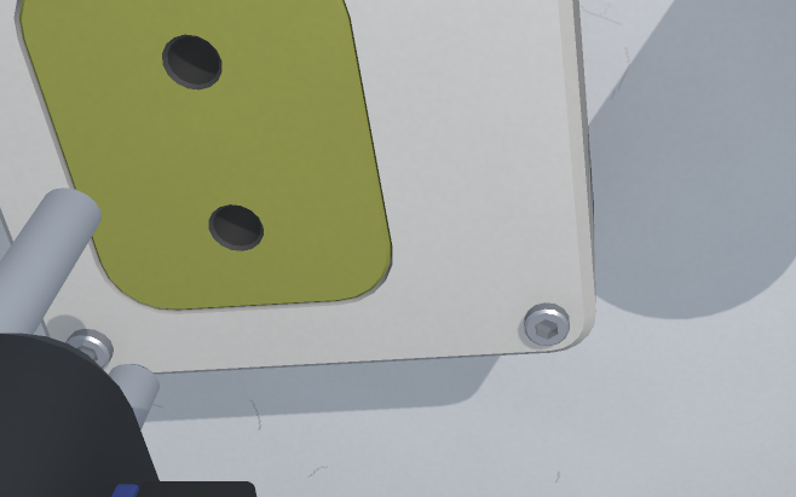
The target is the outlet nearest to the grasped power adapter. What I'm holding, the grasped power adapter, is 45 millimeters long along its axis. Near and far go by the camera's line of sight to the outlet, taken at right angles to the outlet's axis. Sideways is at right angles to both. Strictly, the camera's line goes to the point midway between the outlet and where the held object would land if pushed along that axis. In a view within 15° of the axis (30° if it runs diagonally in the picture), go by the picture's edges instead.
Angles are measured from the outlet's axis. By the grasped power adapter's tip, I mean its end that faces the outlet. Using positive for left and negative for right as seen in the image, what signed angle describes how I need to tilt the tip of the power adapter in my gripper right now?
-4°

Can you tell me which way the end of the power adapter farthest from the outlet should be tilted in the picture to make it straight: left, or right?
Left

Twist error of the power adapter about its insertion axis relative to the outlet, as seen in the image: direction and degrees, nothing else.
clockwise 4°

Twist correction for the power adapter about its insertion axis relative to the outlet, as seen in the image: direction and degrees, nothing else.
counterclockwise 4°

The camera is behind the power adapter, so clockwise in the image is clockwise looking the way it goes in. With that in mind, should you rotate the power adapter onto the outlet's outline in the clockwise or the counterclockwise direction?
Rotate it in the counterclockwise direction.

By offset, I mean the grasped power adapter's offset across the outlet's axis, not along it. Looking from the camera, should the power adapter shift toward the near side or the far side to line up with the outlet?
Near side

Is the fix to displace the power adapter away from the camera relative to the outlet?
No

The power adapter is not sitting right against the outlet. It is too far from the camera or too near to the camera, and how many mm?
Too far from the camera, by 1.8 mm.

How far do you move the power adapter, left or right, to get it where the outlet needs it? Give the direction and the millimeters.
0.9 mm right

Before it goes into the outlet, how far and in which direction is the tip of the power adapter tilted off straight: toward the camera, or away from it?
7° toward the camera

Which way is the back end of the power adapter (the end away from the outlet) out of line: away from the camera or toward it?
Away from the camera

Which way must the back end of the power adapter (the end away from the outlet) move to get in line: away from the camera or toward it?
Toward it
